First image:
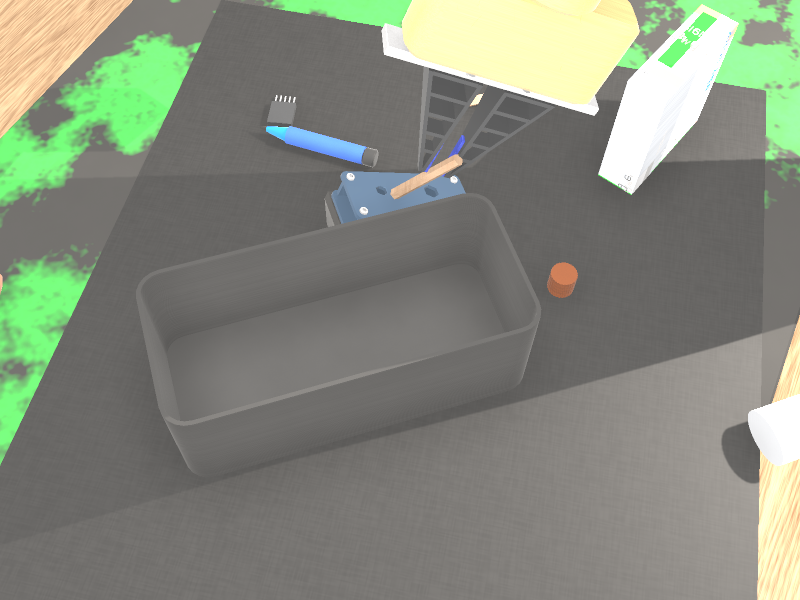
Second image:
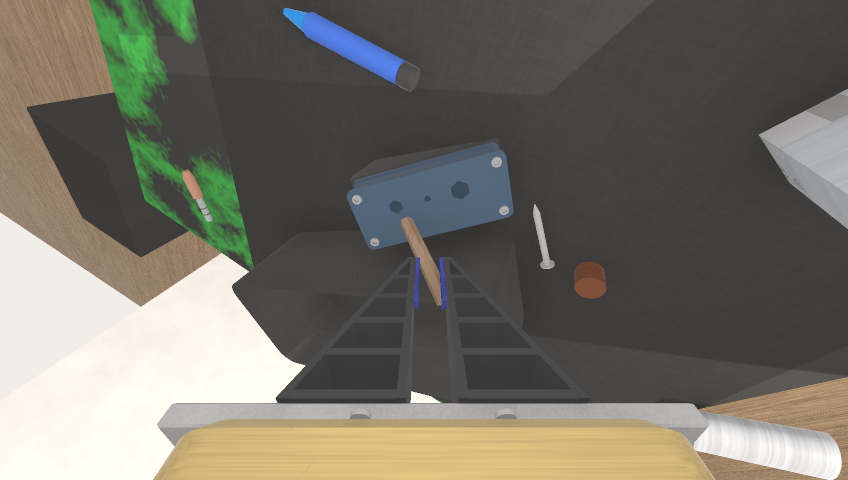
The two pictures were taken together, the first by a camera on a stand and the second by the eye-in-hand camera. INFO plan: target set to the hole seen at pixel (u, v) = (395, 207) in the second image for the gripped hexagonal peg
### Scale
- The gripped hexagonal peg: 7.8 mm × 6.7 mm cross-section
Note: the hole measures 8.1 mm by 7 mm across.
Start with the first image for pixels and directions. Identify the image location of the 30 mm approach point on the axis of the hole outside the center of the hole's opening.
[399, 158]
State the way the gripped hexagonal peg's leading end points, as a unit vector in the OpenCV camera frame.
[-0.67, 0.28, 0.68]
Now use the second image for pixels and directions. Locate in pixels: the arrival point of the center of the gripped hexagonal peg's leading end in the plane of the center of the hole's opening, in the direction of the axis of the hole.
[407, 217]
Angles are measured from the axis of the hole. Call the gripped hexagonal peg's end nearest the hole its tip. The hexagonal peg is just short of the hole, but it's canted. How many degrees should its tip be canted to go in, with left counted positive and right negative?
-22°
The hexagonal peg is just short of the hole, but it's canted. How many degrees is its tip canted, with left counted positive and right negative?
+22°
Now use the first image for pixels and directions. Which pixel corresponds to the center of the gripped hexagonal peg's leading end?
[394, 194]
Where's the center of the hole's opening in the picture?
[381, 190]
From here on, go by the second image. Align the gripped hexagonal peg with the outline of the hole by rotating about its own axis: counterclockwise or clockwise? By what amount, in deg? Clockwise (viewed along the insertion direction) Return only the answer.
Counterclockwise, 15°
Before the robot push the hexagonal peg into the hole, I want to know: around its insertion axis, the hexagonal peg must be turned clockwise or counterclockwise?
Counterclockwise
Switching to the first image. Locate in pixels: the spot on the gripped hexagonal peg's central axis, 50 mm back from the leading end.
[449, 164]
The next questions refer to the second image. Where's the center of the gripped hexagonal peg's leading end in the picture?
[406, 222]
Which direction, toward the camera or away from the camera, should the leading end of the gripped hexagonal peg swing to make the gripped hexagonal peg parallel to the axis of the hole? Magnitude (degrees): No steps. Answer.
Away, 10°
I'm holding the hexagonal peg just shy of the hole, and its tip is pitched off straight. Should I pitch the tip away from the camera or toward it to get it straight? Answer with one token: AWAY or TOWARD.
AWAY
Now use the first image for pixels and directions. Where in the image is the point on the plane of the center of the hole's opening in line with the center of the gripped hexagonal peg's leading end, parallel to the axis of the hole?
[391, 199]
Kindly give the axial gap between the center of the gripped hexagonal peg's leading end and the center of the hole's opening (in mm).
5.6 mm
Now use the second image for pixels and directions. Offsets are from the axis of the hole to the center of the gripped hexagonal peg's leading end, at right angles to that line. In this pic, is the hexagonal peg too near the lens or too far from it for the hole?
Too far
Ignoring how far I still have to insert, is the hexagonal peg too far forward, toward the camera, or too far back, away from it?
It's too far back.
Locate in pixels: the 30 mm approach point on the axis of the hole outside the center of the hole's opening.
[390, 231]
